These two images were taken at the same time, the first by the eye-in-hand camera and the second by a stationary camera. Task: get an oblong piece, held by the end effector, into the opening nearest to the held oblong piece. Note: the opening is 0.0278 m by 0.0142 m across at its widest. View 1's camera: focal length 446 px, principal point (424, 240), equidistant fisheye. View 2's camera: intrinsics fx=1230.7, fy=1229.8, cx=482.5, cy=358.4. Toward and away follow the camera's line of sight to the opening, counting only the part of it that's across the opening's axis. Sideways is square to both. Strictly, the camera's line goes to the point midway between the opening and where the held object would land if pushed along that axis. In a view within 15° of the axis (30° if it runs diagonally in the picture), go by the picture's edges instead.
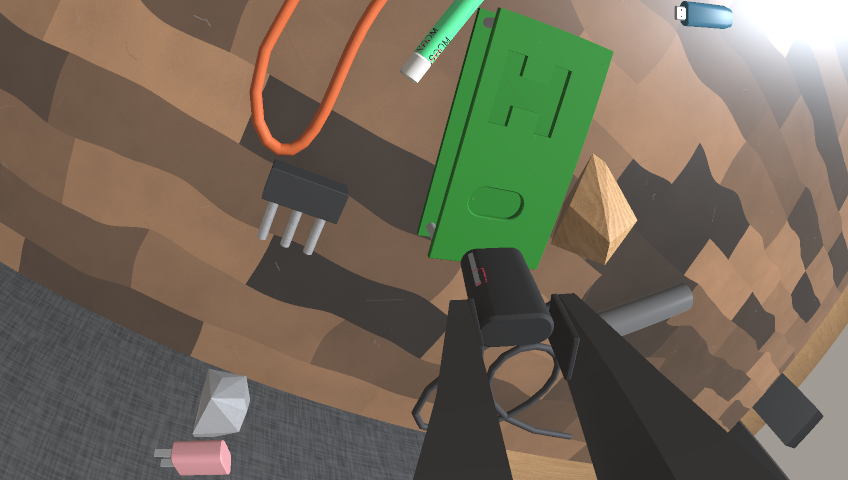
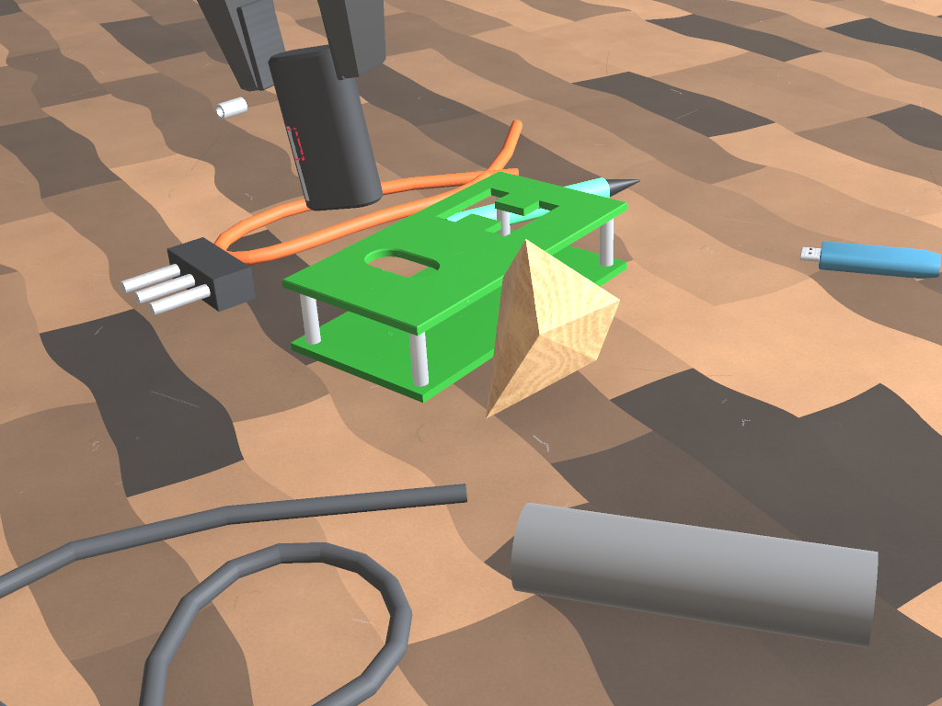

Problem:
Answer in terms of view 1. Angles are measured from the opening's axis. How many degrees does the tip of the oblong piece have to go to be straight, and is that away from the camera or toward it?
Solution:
9°, toward the camera
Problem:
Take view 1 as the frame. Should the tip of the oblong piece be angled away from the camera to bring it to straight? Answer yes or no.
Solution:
no
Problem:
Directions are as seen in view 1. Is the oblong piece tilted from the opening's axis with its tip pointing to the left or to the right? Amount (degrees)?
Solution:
Right, 7°
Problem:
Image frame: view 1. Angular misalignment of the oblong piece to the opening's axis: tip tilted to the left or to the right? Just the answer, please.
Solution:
Right
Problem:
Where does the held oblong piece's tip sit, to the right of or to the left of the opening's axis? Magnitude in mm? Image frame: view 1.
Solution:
Left, 16.9 mm
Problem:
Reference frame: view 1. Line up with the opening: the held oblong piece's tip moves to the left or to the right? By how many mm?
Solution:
Right, 16.9 mm
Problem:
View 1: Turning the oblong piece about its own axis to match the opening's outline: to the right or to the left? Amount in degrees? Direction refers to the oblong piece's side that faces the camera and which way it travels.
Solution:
Right, 16°
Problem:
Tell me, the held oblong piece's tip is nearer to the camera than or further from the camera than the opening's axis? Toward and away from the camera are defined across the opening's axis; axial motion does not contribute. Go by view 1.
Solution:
Further
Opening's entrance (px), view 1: (496, 204)
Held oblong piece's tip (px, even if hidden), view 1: (491, 260)
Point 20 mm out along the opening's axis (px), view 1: (513, 223)
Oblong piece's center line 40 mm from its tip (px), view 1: (510, 316)
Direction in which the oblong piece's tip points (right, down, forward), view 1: [-0.03, -0.44, 0.90]
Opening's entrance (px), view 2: (401, 262)
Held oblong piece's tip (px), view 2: (345, 203)
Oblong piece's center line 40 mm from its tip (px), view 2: (313, 79)
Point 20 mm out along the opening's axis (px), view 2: (396, 206)
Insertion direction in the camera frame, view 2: [0.05, 0.87, 0.50]
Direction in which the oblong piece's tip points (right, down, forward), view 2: [0.20, 0.90, 0.38]
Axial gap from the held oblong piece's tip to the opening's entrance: 25.2 mm
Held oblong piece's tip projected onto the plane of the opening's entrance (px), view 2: (353, 274)
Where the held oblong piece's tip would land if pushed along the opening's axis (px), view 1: (473, 233)
